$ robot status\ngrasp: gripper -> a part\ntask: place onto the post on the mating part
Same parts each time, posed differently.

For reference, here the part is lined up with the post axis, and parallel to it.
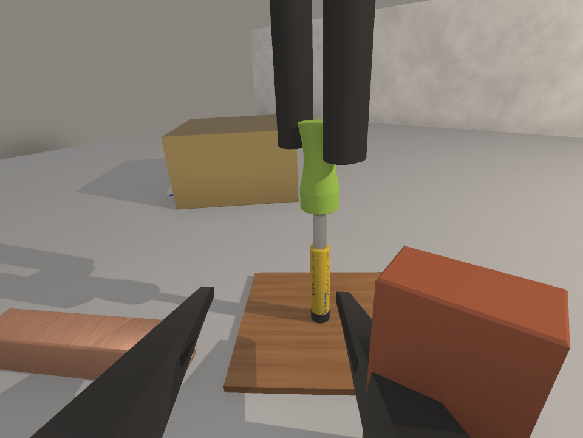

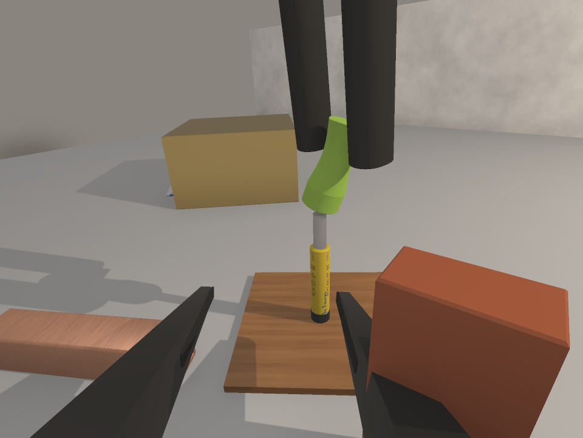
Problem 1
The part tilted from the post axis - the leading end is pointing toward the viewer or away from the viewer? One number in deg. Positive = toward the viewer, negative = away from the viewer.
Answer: -4
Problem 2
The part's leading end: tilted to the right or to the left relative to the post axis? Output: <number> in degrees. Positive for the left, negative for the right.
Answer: +19
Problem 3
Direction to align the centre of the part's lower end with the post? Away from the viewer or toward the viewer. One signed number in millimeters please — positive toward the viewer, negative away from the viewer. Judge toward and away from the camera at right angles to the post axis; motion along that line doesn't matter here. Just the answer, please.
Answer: +0.1

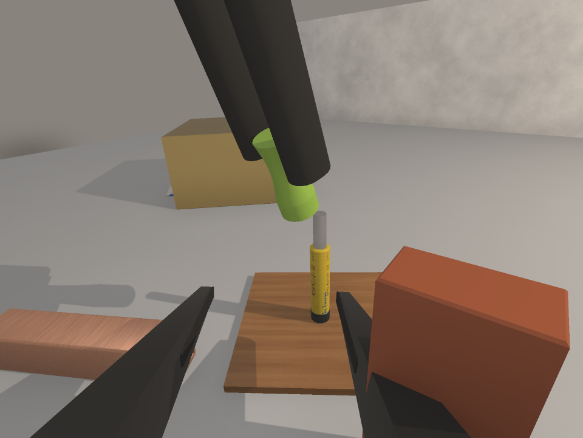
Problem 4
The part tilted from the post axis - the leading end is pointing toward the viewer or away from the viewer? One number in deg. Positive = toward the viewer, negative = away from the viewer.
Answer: -16
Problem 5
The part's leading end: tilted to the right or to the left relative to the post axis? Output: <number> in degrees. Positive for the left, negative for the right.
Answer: -13
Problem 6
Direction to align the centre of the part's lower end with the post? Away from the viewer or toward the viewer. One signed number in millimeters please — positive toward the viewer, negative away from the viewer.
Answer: -1.5

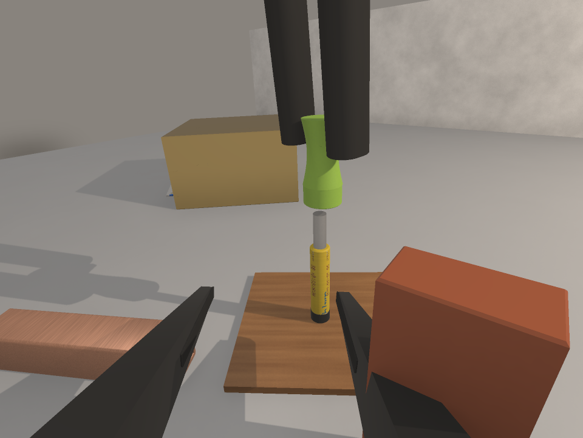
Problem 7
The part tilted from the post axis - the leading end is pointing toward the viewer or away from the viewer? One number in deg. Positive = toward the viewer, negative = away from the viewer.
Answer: 0
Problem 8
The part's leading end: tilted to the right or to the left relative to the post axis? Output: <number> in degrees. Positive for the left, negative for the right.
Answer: 0
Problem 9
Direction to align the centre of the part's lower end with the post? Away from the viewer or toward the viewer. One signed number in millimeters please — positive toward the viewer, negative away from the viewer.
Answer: +1.9

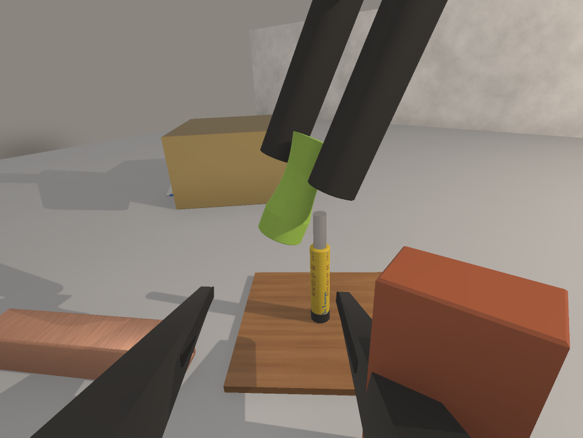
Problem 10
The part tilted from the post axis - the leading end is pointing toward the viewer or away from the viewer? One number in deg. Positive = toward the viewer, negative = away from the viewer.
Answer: +7
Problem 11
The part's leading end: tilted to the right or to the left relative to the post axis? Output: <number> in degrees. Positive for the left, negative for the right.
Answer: +24
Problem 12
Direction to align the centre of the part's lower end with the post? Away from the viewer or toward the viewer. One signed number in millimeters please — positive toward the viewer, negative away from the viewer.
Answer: -24.6

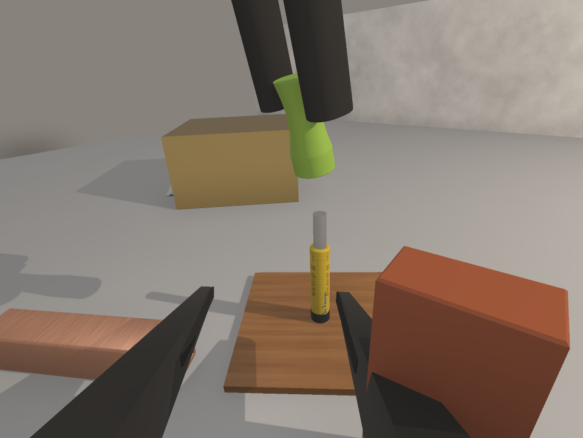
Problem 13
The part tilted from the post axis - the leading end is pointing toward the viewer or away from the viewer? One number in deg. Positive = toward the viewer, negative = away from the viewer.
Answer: -8
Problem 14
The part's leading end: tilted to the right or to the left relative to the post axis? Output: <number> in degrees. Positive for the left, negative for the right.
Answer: -9
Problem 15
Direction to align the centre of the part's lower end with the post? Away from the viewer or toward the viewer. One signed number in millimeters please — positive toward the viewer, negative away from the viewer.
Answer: -1.7
